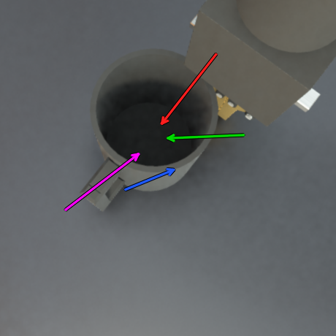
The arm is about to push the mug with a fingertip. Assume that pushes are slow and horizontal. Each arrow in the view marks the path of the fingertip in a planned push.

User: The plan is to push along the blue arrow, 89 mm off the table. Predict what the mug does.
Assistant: It slides, and turns counterclockwise by about 30° (seen from above).
